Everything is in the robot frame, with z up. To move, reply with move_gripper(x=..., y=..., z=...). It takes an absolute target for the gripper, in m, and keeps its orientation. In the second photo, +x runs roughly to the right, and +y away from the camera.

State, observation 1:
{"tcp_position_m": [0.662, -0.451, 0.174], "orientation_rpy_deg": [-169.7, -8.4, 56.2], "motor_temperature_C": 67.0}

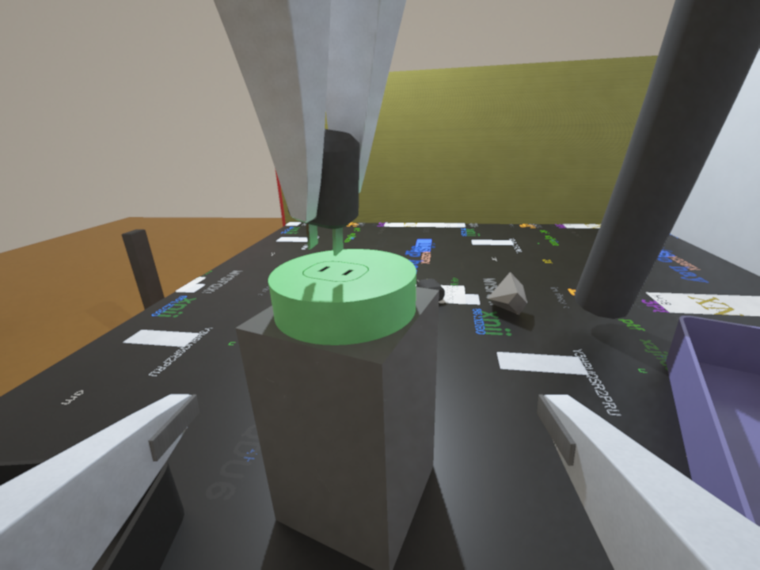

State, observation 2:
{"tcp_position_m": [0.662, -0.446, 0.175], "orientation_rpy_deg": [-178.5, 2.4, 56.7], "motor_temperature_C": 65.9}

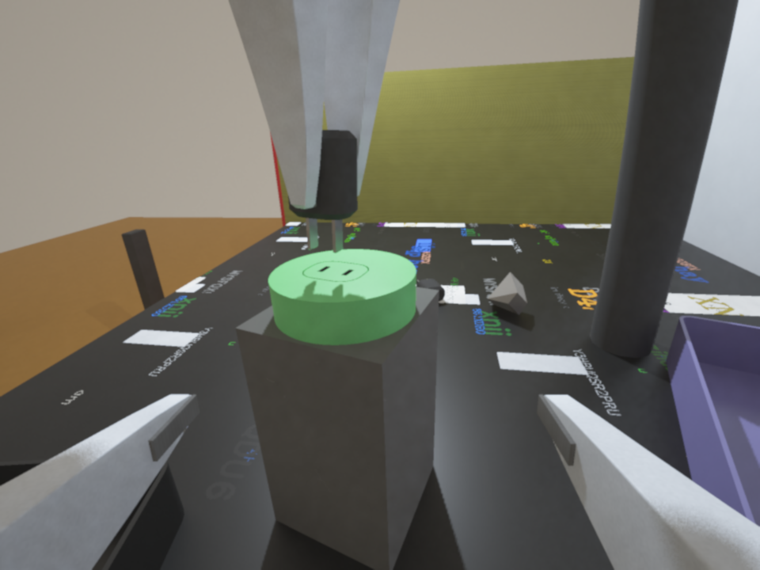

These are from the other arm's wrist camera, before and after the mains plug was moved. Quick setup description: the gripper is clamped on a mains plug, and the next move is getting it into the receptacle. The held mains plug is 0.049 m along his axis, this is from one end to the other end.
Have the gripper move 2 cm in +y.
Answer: move_gripper(x=0.662, y=-0.426, z=0.175)
